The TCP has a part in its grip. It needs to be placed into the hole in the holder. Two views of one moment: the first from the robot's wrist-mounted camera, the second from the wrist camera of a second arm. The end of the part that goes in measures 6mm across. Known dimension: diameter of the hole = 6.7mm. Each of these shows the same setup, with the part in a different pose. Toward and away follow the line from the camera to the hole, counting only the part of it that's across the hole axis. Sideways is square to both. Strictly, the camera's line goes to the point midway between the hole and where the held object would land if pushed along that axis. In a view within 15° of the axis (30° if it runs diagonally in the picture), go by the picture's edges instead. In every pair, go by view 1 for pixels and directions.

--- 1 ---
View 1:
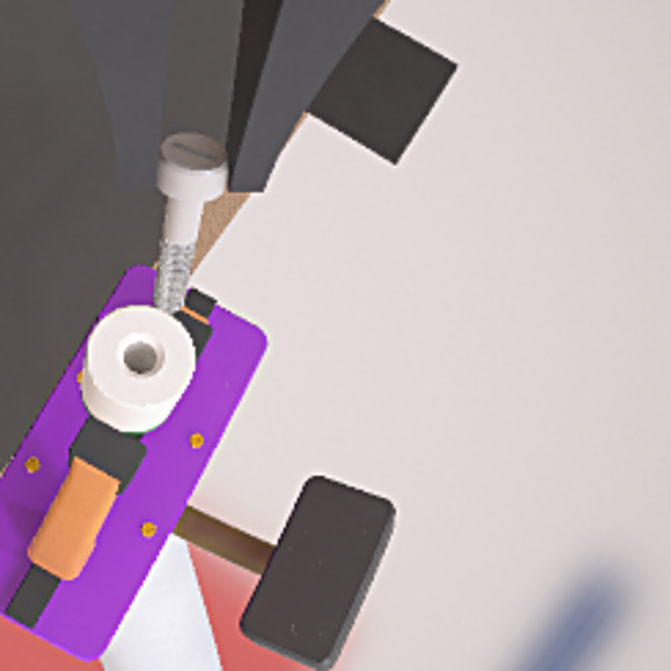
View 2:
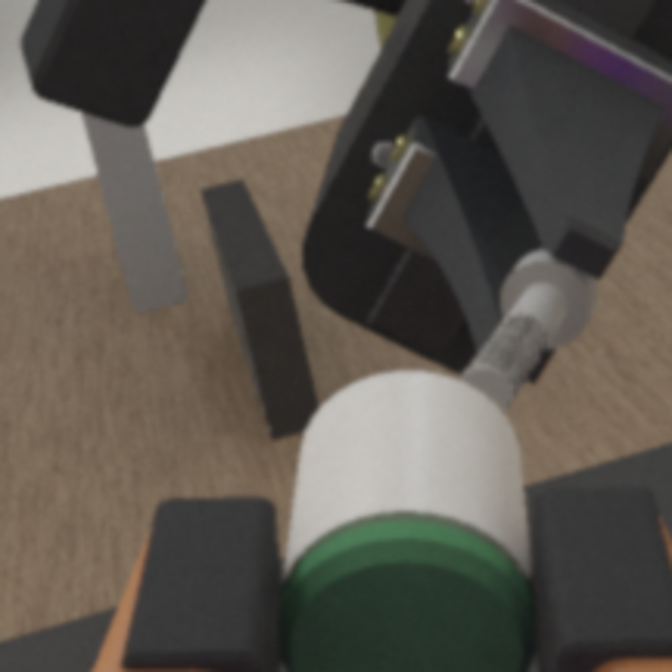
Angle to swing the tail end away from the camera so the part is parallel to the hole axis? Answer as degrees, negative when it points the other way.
-19
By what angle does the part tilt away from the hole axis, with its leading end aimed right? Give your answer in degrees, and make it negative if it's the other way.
8

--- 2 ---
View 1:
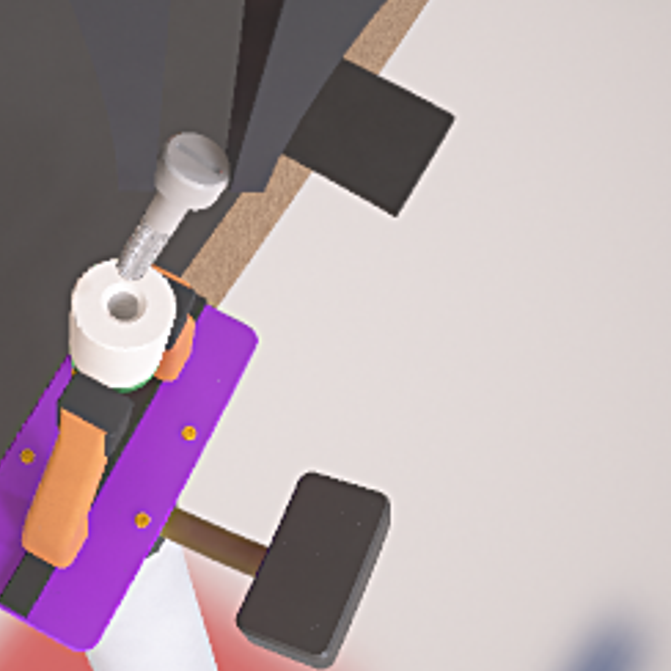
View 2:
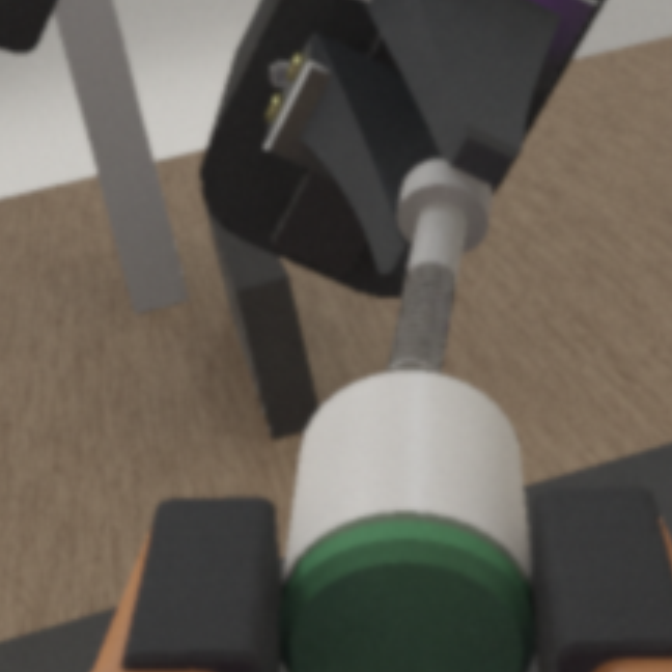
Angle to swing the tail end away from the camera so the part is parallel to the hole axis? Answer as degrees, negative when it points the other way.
-3
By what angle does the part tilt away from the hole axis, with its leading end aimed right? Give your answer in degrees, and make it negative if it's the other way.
-13

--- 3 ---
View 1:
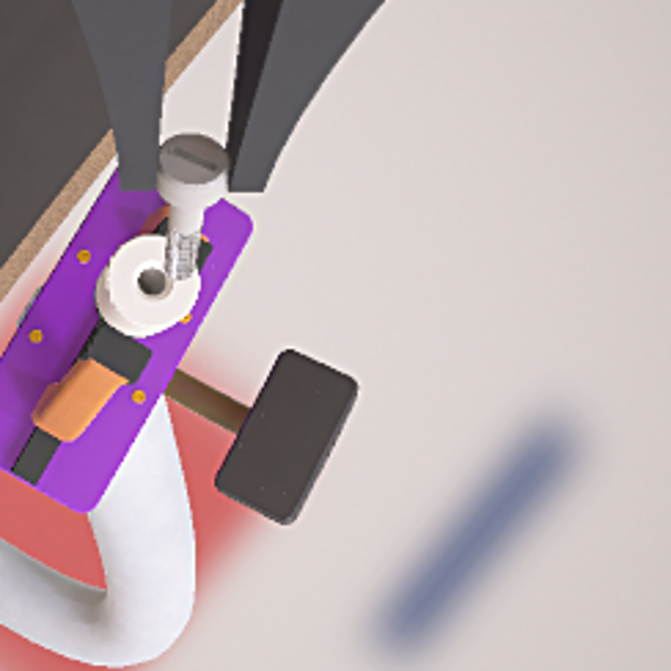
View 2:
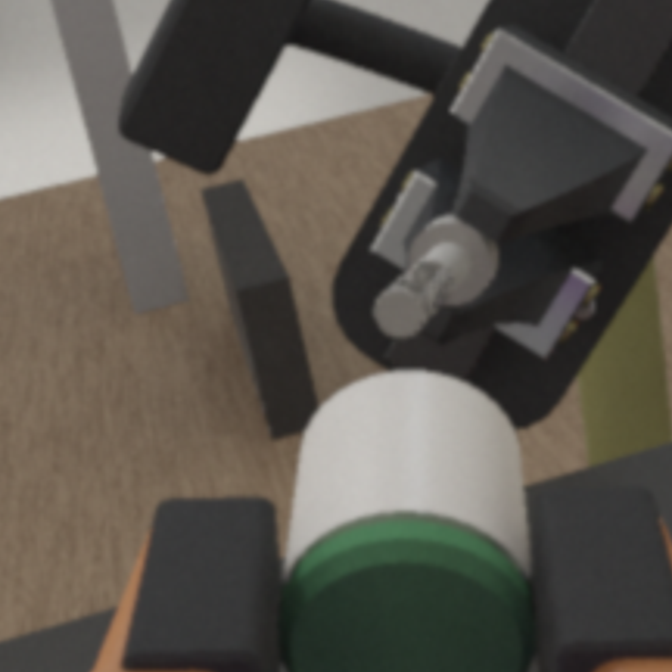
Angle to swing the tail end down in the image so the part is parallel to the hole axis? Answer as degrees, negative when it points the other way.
19
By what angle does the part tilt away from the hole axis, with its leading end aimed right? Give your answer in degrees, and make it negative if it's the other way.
8

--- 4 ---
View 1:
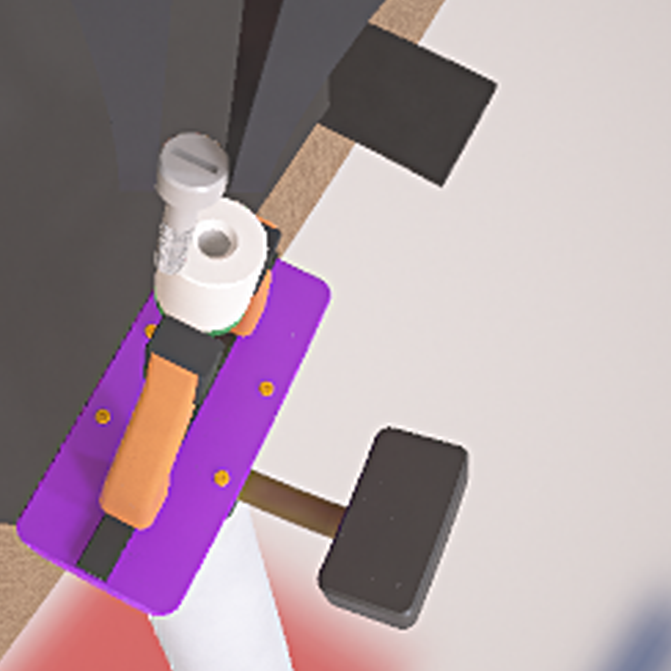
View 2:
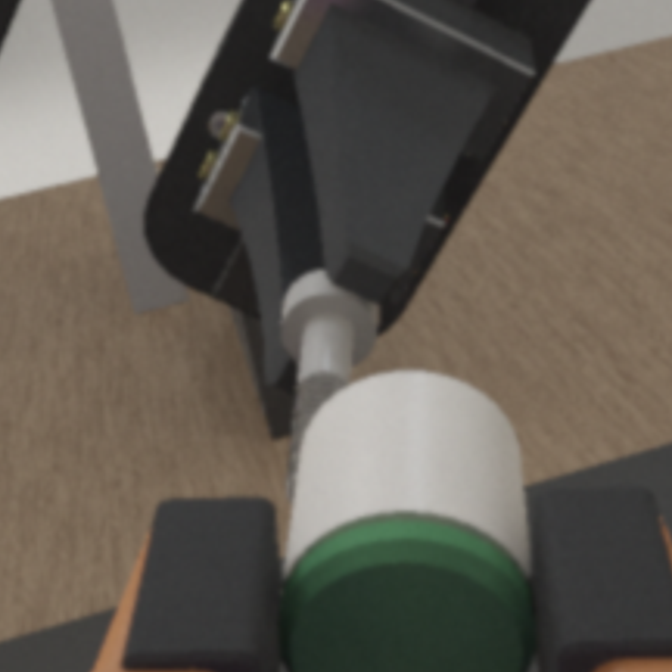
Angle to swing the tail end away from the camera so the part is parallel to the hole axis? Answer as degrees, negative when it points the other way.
1
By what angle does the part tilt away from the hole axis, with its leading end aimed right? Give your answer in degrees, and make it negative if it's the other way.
-3

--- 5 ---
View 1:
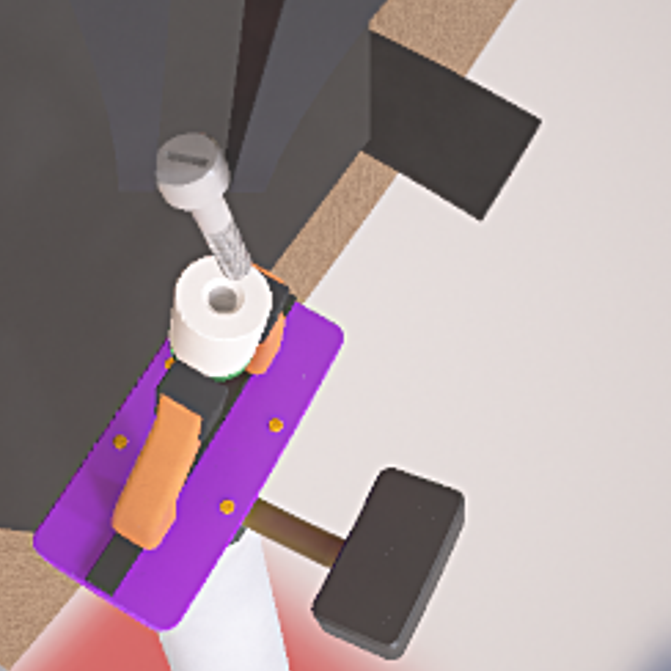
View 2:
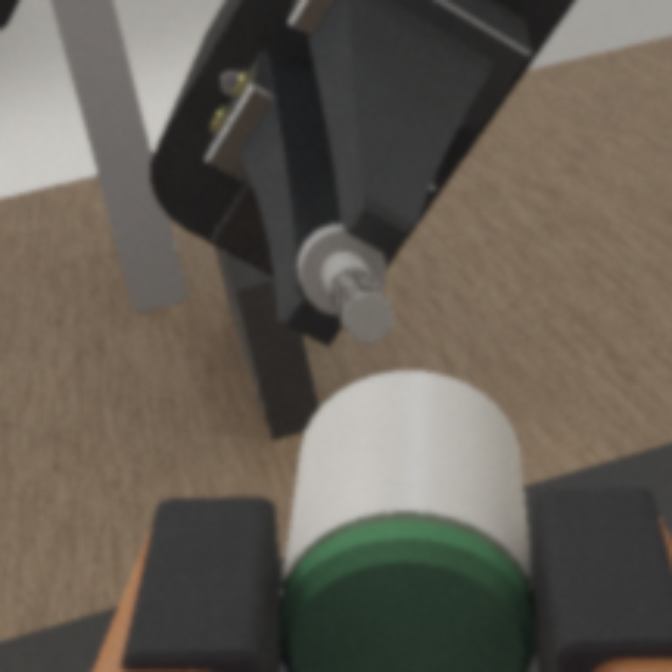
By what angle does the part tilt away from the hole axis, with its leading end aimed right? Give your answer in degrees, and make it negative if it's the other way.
21
